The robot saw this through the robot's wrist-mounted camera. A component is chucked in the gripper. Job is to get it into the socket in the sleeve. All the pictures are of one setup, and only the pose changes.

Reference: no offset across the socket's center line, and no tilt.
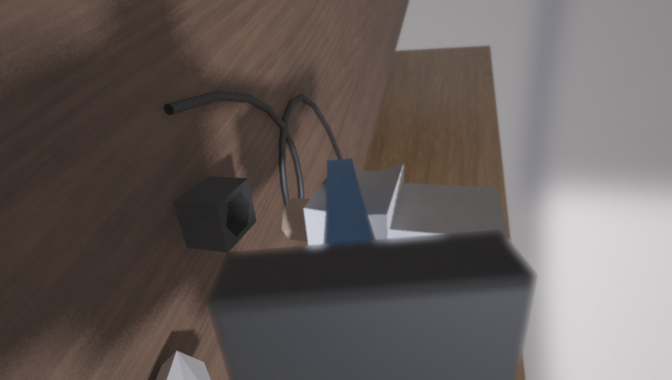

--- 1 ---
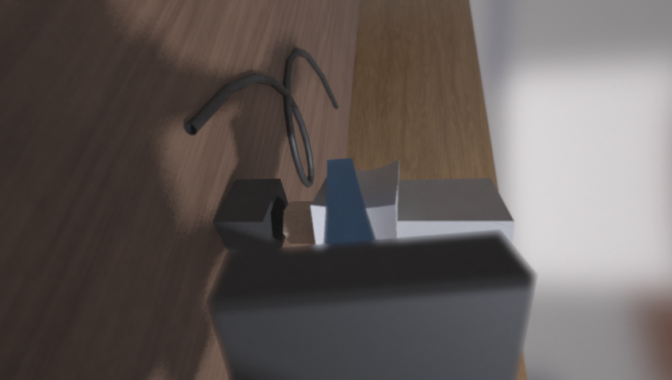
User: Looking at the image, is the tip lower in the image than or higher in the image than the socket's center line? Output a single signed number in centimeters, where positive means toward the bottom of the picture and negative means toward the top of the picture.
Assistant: 0.1
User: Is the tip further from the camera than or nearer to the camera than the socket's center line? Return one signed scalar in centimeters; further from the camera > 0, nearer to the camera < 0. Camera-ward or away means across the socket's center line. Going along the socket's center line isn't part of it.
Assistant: -0.1
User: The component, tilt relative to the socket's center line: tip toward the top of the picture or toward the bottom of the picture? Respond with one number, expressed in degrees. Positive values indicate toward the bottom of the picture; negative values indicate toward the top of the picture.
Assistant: 0

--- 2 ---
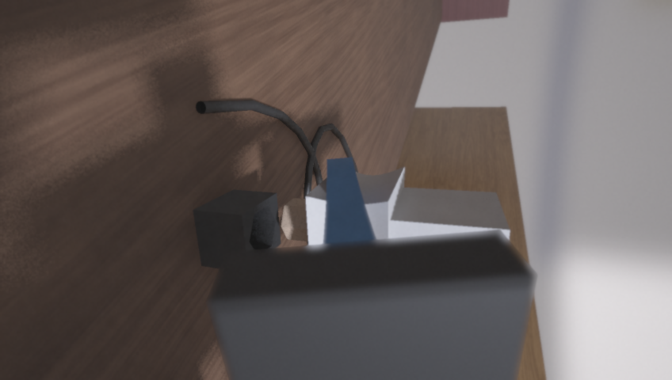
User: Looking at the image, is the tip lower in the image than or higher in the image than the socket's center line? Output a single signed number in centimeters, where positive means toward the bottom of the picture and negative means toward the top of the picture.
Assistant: -0.5
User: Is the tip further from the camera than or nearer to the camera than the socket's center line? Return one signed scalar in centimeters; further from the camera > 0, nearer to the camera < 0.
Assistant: 1.2
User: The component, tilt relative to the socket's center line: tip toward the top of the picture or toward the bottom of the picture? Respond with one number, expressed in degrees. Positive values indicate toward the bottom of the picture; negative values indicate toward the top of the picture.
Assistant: 1
